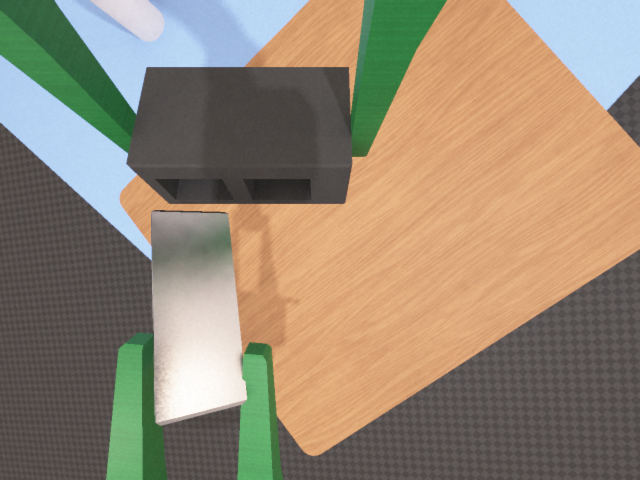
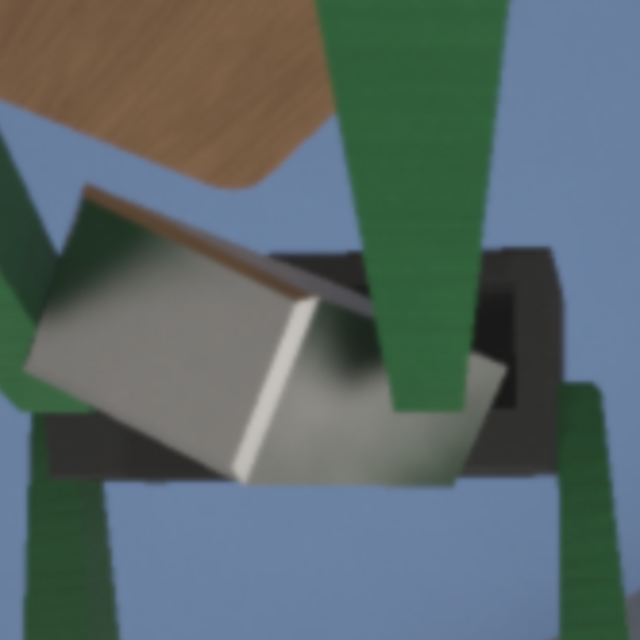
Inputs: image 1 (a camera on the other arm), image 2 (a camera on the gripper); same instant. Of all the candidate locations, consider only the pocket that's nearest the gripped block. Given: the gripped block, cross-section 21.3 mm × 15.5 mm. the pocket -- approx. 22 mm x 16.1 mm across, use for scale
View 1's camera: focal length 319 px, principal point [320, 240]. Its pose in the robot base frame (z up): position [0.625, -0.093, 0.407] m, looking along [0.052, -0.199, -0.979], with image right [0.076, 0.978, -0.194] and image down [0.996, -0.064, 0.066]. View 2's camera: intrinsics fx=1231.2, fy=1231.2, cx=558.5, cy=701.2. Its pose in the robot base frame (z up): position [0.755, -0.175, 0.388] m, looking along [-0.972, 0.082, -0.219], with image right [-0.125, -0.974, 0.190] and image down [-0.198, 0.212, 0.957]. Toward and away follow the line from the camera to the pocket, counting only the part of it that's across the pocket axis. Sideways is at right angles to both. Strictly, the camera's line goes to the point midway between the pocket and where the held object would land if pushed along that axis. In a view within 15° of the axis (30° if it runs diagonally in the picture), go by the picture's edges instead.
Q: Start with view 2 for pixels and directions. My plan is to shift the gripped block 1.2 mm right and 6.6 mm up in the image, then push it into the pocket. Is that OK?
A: No. Swing the gripped block's tail end 10° right, pivoting on its tip. Twist it 27° counterclockwise, as seen from its tail end. Then make that move, and guide it straight in.

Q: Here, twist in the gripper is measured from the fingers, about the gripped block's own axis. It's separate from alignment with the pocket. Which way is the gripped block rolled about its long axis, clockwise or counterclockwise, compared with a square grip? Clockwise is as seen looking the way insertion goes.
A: Clockwise
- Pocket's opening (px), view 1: [197, 190]
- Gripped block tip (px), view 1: [188, 220]
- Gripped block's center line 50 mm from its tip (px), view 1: [199, 389]
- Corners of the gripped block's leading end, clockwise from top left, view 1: [154, 209], [224, 211], [216, 228], [154, 228]
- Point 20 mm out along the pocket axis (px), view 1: [190, 245]
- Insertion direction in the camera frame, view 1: [0.00, -0.95, 0.31]
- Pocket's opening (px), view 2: [431, 346]
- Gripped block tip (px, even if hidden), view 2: [405, 390]
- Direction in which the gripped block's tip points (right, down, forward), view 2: [0.23, -0.16, 0.96]
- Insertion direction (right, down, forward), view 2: [0.05, -0.16, 0.99]
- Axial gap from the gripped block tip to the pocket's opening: 13.7 mm
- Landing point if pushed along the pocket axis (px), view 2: [423, 399]
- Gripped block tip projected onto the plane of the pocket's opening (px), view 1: [194, 181]
